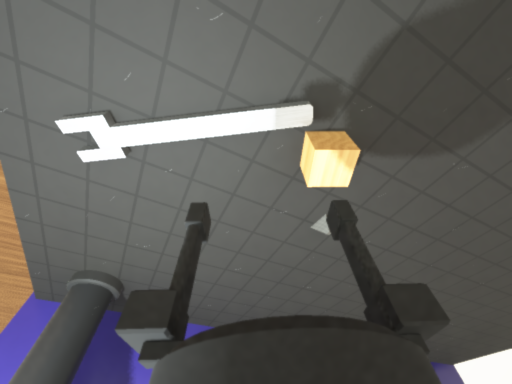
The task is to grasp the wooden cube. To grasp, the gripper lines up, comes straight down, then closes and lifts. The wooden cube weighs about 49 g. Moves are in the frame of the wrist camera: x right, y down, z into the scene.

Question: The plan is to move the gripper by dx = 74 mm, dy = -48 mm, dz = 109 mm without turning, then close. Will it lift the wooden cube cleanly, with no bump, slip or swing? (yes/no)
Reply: yes
